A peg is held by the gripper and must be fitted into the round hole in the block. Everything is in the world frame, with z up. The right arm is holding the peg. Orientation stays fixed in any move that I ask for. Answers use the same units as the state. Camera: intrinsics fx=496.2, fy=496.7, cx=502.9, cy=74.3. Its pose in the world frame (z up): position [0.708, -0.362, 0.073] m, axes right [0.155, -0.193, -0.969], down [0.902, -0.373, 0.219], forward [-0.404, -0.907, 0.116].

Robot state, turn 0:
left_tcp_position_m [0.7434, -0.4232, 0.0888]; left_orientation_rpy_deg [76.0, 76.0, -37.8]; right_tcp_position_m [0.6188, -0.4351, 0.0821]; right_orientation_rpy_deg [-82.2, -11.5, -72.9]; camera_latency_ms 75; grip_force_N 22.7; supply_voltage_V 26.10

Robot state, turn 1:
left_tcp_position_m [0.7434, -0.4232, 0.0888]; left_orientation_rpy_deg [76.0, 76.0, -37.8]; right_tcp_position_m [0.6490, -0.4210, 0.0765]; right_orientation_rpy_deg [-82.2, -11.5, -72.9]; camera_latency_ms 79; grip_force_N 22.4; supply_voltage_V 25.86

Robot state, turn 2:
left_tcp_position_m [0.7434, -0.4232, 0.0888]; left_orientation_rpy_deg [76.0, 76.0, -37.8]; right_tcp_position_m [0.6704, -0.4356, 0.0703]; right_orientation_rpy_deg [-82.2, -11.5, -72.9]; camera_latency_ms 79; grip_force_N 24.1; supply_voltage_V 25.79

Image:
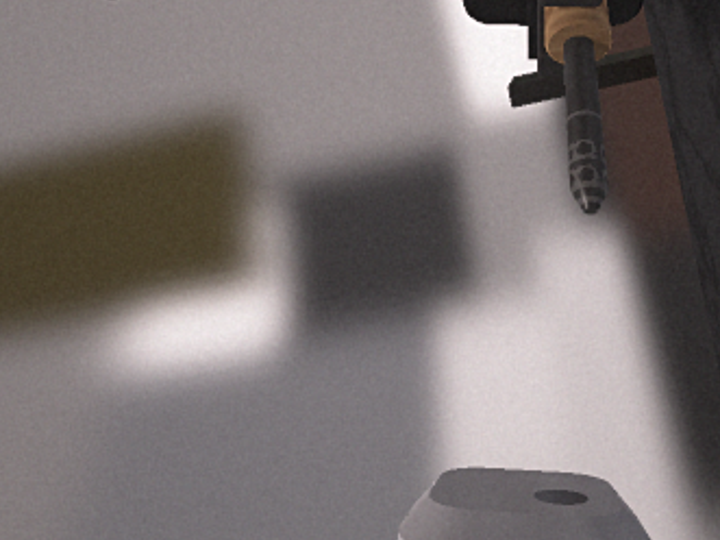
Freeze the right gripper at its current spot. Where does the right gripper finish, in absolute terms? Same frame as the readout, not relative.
[0.6704, -0.4356, 0.0703]

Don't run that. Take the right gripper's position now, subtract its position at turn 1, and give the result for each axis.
[0.0214, -0.0146, -0.0062]
